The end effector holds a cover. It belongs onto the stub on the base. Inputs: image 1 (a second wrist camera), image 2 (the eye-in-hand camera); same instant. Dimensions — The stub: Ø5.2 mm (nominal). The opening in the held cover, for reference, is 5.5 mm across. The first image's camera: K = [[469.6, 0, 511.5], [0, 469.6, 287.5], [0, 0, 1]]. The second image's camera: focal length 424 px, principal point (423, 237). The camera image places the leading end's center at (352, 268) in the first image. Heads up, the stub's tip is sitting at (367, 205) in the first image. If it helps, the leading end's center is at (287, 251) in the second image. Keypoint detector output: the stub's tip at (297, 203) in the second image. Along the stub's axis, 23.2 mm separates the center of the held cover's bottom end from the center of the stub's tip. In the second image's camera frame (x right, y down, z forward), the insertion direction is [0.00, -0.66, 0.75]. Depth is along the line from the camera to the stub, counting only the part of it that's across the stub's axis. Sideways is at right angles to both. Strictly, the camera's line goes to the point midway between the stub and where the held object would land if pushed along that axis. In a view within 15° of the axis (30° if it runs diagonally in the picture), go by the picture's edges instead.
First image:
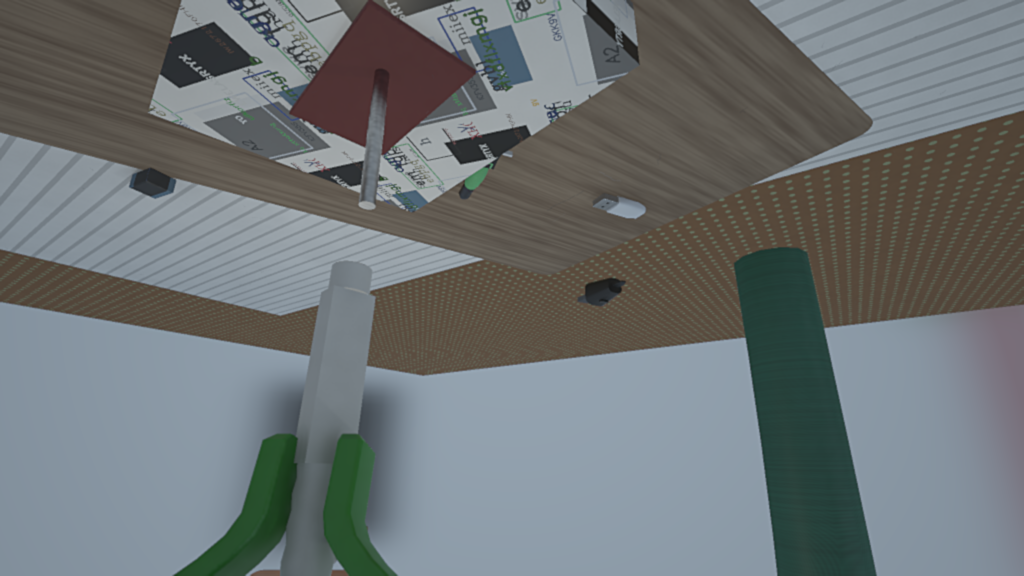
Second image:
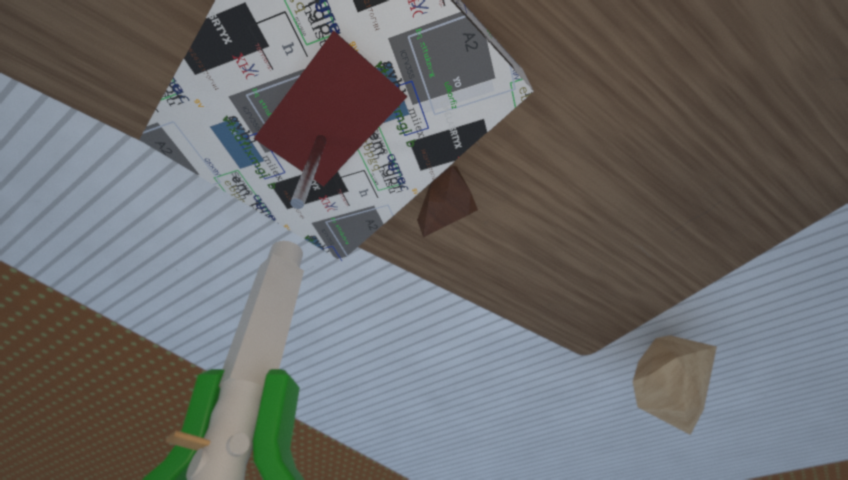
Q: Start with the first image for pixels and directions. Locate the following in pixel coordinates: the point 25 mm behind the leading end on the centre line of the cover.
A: (339, 351)
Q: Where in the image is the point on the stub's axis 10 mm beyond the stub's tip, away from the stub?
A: (363, 233)
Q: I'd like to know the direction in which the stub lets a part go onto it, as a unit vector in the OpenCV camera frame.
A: [0.00, -0.94, 0.33]
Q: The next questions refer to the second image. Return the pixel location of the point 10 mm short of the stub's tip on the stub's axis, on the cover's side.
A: (291, 219)
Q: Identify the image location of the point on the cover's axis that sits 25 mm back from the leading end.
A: (270, 306)
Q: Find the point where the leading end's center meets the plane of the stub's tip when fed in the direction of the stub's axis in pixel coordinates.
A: (301, 212)
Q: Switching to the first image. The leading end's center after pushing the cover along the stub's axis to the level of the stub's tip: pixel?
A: (360, 198)
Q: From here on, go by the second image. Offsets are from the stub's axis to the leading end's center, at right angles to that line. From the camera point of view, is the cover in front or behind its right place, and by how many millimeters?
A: Behind, 3.7 mm
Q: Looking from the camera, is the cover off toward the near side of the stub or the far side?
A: Far side
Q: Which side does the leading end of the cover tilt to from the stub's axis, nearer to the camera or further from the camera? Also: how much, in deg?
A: 1 degree nearer
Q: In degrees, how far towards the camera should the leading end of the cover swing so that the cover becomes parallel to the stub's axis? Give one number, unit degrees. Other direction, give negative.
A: -1
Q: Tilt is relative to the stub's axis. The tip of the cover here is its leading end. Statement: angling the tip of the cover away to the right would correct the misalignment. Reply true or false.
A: true
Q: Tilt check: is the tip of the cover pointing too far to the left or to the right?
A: left
